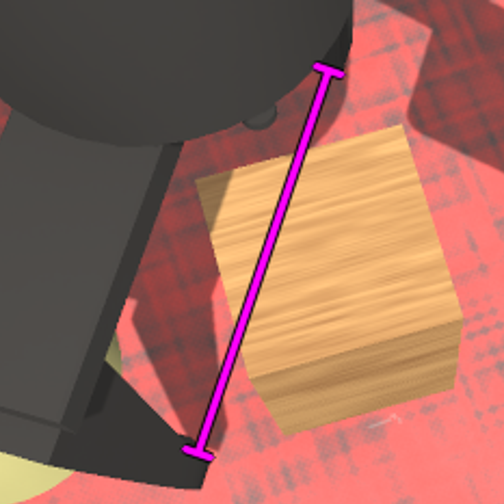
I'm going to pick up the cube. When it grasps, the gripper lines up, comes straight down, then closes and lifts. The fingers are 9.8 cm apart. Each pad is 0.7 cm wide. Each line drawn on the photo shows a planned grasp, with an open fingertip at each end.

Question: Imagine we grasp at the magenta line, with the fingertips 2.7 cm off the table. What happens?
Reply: It slips out as the fingers close.
